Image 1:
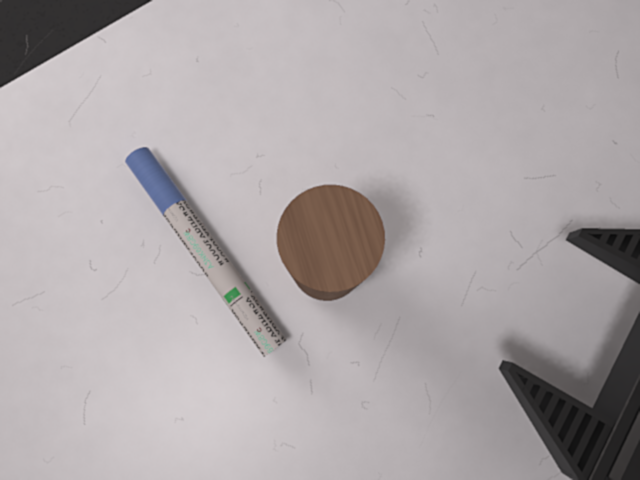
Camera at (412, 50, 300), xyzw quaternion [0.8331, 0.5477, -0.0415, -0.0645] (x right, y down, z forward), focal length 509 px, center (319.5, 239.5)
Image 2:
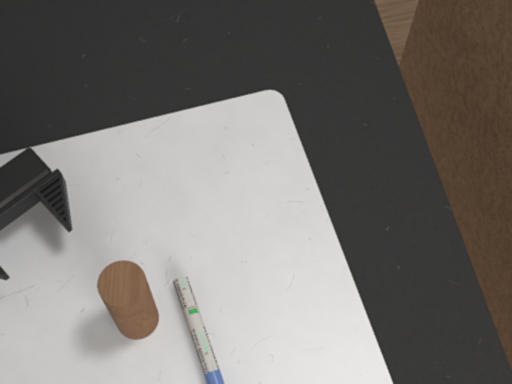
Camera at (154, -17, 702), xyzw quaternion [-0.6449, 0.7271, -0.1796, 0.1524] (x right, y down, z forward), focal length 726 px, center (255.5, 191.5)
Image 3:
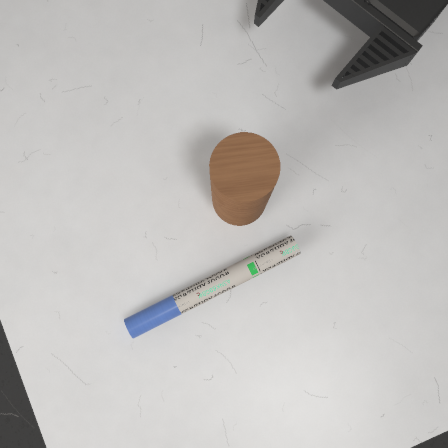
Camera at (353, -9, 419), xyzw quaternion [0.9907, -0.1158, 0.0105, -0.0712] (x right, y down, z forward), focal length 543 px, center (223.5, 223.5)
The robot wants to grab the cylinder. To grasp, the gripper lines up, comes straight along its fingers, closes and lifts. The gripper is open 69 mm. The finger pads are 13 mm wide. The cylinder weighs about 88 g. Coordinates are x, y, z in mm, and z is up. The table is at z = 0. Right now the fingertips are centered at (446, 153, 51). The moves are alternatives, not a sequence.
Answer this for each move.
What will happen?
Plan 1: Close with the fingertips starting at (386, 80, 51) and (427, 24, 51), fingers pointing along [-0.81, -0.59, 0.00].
A finger hits the cylinder on the way in.
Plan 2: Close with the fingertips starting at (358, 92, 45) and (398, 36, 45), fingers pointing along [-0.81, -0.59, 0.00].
It's held firmly, and lifts cleanly.
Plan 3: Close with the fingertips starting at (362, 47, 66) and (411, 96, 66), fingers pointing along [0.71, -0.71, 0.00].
It's held firmly, and lifts cleanly.
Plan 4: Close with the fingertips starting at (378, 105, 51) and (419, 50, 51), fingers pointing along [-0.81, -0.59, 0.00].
It slips out as the fingers close.
